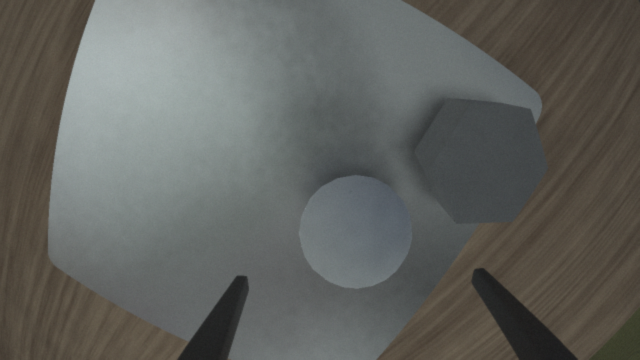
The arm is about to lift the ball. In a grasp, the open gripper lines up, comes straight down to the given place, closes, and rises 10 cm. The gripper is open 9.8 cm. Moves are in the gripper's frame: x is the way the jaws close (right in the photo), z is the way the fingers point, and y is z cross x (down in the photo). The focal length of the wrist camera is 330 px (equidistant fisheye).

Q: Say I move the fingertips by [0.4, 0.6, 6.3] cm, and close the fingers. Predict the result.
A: It's held firmly, and lifts cleanly.
